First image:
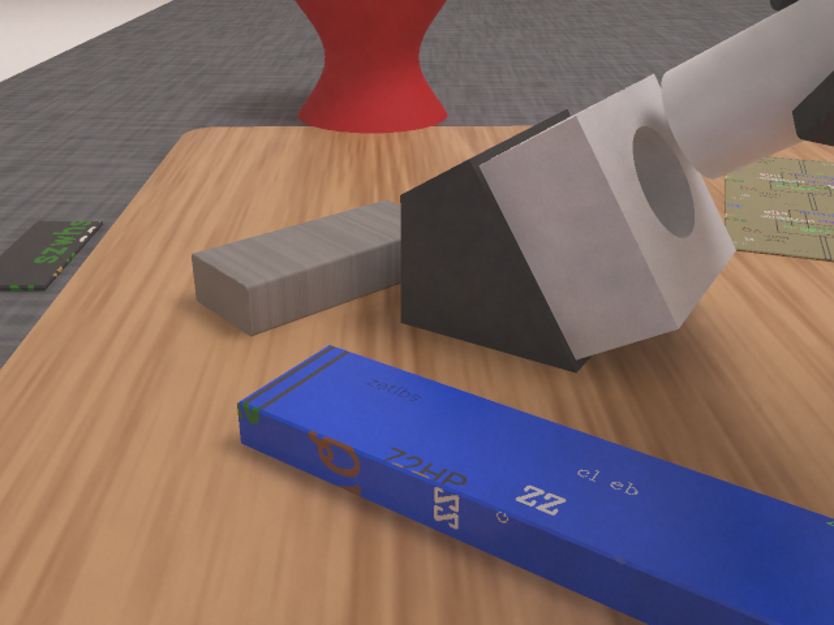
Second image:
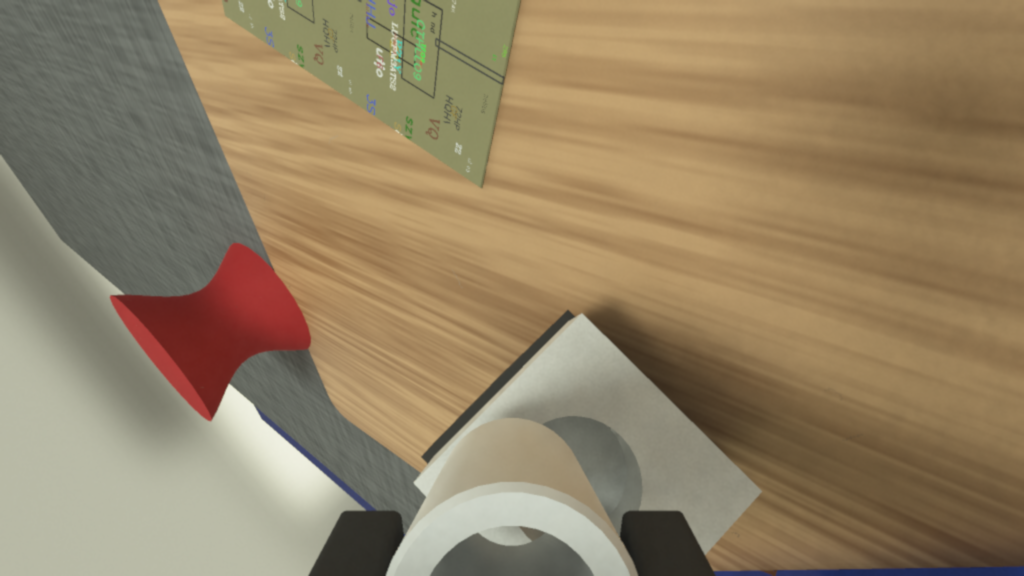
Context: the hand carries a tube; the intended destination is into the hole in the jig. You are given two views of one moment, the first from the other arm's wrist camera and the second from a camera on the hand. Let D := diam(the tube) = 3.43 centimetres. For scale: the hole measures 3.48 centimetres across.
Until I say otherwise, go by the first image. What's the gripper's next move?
Shift the tube 11.8 mm down in the image and 10.9 mm towards the camera. Then push it straight in.
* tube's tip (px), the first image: [693, 124]
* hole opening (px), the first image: [664, 181]
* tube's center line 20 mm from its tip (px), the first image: [758, 93]
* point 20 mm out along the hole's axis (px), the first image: [730, 153]
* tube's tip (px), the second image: [511, 492]
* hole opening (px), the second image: [574, 485]
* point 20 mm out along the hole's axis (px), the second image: [586, 510]
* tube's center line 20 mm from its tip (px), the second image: [511, 523]
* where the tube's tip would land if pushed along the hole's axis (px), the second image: [511, 481]
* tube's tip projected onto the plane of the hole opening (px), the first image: [661, 139]
